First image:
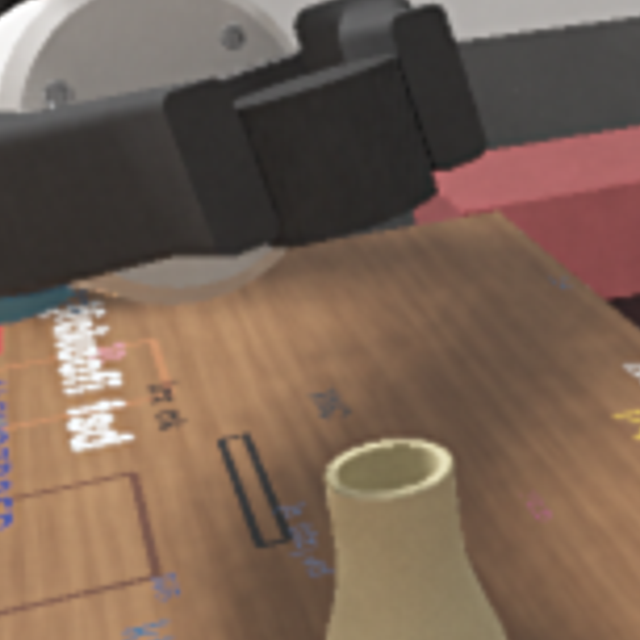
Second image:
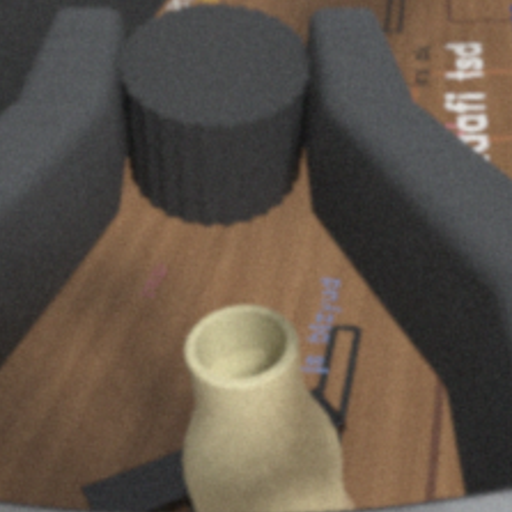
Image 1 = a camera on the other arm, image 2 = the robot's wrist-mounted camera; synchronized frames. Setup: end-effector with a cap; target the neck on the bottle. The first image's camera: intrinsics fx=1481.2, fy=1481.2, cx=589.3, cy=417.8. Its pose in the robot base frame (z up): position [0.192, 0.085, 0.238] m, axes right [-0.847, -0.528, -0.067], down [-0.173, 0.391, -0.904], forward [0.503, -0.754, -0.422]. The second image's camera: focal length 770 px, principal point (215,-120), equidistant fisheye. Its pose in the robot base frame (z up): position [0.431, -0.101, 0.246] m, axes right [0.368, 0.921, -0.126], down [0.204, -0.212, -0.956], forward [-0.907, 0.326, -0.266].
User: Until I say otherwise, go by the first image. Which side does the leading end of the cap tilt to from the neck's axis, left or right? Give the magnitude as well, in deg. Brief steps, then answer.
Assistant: Leading end at (354,217)
20 mm back along its center line: (308,85)
If it were straight, that would be at (335,82)
The difference has a component of 27.6 px left
At about 7.07 px/mm, that's 27.6 / 7.07 = 3.9 mm
Its rear end leans asin(3.9 / 20) = 11° that way, so its leading end points right
Final answer: 11 degrees right
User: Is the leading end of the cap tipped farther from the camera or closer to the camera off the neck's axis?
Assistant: closer
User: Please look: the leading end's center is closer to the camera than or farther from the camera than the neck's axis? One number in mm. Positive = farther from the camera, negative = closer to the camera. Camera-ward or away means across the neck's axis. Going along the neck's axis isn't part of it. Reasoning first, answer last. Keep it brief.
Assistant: The first image: leading end at (354,217), neck at (388,467)
The second image: leading end at (215,160), neck at (241,343)
Let g be the gap along the axis, d the offset away from the first image's camera, and s the offset to the right in the first image
s ≈ 0.1 mm
In the first image it looks 37.4 mm out along the axis: 0.9 g + 0.44 d = 37.4
In the second image it looks 28.6 mm out along the axis: 0.65 g - 0.65 d + 0.4 s = 28.6
Solving: g = 42.3 mm, d = -1.6 mm
Final answer: -1.6
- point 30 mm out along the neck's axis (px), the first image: (364,292)
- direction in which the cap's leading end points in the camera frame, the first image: [0.28, 0.90, 0.33]
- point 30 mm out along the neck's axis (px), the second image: (220,227)
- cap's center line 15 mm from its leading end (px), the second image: (215,88)
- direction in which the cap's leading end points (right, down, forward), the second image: [0.00, 0.89, 0.45]
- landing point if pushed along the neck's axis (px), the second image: (244,337)
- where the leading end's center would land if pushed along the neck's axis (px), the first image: (389,472)
